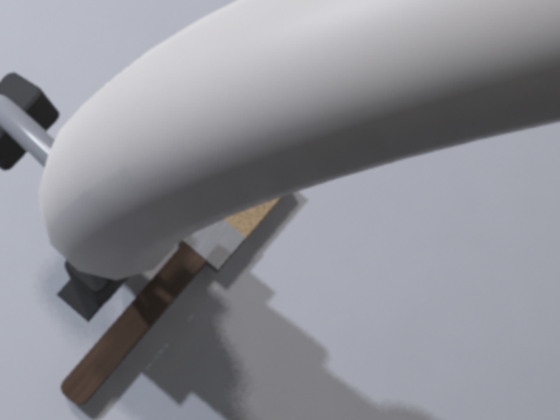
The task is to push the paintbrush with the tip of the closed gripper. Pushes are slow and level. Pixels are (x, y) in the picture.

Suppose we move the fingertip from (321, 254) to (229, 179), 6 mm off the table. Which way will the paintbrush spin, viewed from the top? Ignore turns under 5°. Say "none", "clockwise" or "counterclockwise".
counterclockwise
